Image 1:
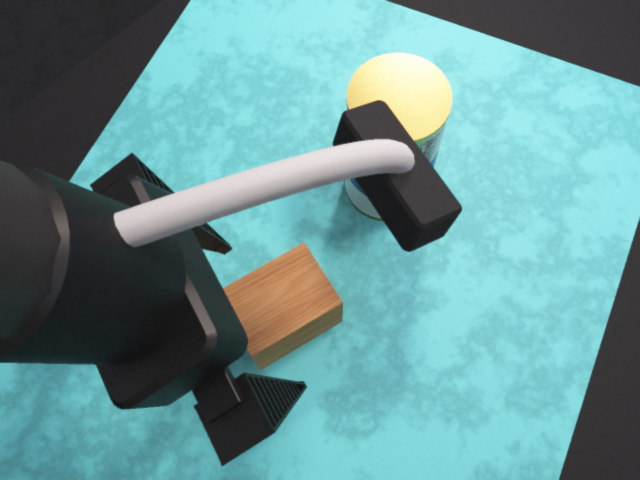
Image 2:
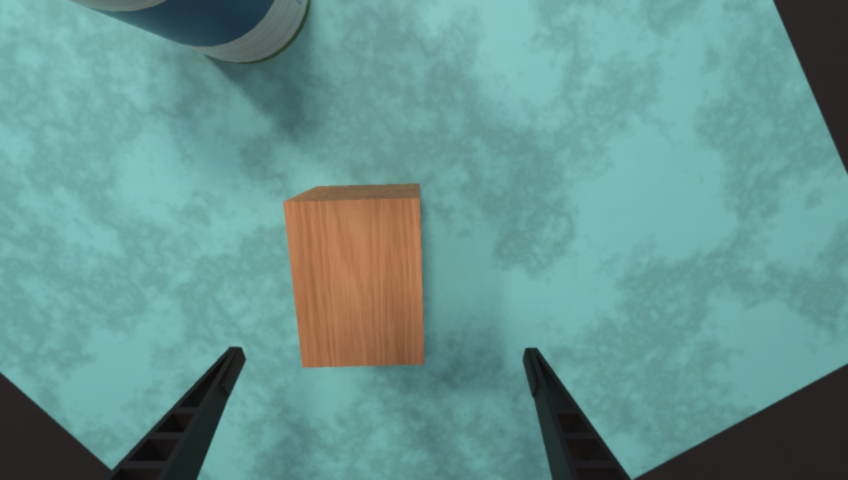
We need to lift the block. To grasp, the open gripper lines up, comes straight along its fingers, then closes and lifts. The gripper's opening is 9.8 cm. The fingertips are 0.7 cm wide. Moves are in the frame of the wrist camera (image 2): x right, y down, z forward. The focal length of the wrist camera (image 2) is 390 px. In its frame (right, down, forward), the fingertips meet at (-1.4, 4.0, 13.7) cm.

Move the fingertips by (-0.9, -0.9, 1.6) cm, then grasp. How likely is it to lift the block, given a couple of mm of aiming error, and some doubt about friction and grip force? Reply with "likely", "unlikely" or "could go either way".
unlikely

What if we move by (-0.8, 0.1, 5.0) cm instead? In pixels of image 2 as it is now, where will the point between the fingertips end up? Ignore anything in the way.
(378, 325)
